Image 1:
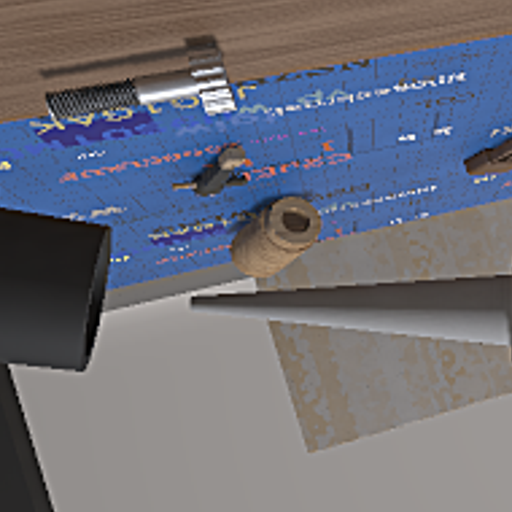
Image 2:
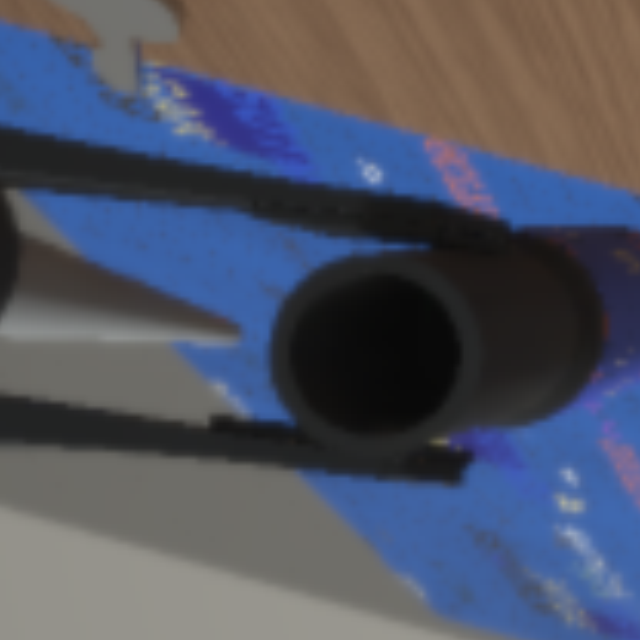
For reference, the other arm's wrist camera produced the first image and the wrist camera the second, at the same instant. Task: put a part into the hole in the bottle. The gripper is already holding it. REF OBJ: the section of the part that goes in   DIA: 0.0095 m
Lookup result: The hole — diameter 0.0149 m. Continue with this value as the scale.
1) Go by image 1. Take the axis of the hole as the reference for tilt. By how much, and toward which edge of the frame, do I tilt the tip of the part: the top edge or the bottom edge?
8° toward the top edge

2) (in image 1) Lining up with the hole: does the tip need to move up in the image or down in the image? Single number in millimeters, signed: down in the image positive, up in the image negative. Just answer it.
1.0

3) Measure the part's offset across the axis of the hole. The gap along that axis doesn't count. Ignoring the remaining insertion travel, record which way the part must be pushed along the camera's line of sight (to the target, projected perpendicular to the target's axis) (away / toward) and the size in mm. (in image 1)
Away, 8.9 mm

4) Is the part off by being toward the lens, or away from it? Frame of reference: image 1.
Toward the lens, 8.9 mm.

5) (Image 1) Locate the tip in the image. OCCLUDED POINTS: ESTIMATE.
(191, 303)

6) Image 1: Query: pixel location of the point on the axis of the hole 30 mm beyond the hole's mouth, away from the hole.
(351, 334)

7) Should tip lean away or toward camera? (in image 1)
toward

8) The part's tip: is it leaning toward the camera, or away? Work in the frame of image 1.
away

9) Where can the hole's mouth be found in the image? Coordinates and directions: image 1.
(97, 298)

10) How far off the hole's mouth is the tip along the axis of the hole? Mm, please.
10.4 mm

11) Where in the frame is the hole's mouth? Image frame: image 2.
(375, 354)

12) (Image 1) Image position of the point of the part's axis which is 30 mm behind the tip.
(448, 308)

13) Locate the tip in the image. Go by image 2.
(232, 332)

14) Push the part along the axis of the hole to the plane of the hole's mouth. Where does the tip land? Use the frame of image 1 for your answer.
(91, 289)

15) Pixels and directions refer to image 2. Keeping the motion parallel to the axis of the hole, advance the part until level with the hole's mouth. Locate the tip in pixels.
(275, 326)

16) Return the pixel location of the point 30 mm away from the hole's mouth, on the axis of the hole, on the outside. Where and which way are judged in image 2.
(257, 378)

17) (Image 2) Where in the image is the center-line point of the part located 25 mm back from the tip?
(43, 291)
